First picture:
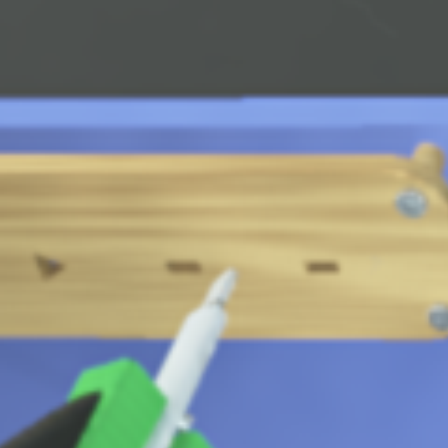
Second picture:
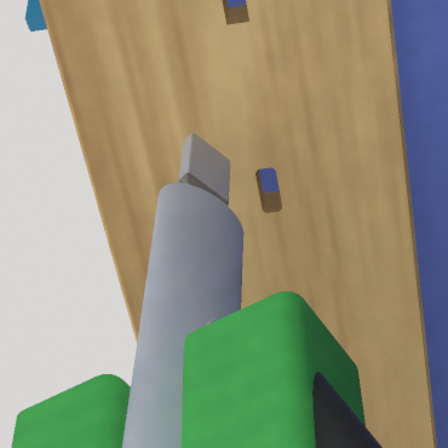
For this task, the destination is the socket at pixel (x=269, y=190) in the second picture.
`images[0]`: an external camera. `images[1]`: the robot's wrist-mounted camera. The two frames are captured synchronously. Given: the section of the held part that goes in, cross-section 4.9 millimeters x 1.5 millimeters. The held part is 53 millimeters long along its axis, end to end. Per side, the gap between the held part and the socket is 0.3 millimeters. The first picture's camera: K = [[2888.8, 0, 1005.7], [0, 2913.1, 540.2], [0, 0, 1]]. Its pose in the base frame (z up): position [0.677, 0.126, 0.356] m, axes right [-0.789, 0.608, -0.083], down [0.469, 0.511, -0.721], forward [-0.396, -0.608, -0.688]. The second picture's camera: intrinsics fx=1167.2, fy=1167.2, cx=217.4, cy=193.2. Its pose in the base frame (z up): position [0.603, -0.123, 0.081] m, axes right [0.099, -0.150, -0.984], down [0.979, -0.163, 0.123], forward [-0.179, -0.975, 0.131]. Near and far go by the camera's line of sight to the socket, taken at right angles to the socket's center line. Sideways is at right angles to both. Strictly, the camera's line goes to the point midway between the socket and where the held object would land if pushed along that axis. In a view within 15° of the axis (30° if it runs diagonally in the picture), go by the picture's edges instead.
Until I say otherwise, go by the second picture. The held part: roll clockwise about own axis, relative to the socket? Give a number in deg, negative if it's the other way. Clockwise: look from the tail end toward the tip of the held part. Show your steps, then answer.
Across its tip, its midline runs from [187, 136] to [226, 166]
Matched to the socket, that would run from [202, 129] to [211, 172]
So it's rolled about 39° counterclockwise
=> -39
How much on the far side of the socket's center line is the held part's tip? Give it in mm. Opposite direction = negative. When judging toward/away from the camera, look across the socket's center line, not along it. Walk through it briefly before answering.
The second picture: tip at [207, 151], socket at [269, 190]
The first picture: tip at [226, 278], socket at [184, 267]
Let g be the gap along the axis, d the offset away from the second picture's camera, and s the offset to the right in the second picture
s ≈ -6.3 mm
In the second picture it looks -3.7 mm out along the axis: 0.56 g + 0.83 d + 0.04 s = -3.7
In the first picture it looks 6.2 mm across the axis (right is positive): -0.92 d + 0.4 s = 6.2
Solving: g = 7.9 mm, d = -9.5 mm
=> -9.5
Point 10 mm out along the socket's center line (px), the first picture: [163, 309]
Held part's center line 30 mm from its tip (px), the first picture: [163, 411]
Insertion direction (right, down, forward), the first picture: [0.11, -0.69, 0.71]
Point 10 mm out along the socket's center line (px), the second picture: [268, 248]
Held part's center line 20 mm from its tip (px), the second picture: [195, 284]
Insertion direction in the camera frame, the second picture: [0.04, -0.56, 0.83]
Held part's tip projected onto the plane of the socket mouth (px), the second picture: [211, 109]
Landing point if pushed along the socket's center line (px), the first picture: [242, 245]
